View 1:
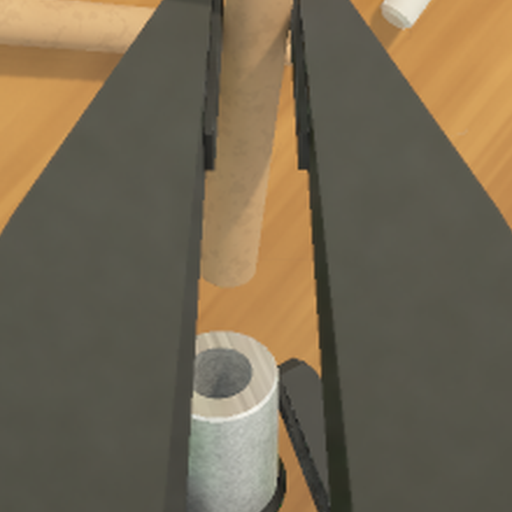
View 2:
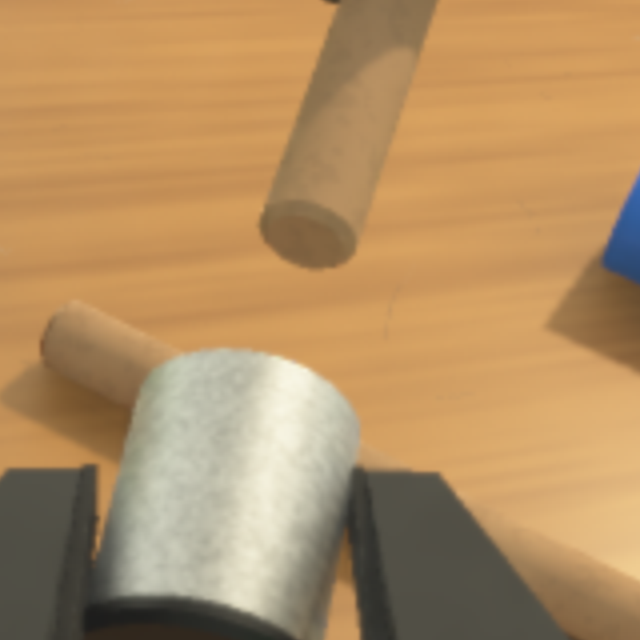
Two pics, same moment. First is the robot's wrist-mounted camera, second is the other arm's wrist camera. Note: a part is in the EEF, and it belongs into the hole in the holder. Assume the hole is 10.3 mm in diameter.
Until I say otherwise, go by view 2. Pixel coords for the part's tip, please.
x=304, y=243

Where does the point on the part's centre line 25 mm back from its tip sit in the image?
x=375, y=39

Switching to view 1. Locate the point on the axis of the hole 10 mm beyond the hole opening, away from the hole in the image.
x=217, y=322

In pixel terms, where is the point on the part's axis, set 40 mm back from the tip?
x=255, y=31

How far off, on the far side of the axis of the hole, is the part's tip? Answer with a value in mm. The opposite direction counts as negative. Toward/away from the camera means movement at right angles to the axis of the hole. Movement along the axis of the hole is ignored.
0.7

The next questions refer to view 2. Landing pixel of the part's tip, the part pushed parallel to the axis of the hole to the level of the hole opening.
x=266, y=421

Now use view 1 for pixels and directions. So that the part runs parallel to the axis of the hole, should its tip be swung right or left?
right

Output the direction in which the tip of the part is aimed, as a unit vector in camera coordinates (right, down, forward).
[-0.12, 0.90, 0.42]

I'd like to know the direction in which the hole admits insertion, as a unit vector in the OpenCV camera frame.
[-0.01, 0.90, 0.43]

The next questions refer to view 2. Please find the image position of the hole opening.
x=249, y=417

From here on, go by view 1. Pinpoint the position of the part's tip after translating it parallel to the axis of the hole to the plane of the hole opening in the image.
x=227, y=368

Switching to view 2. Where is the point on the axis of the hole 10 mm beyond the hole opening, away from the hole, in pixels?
x=270, y=322

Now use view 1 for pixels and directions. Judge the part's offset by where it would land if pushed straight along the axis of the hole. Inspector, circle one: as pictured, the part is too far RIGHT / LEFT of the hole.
Right

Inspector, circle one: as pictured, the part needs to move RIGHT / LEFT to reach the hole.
Left

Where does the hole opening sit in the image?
x=219, y=372

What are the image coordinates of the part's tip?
x=225, y=271
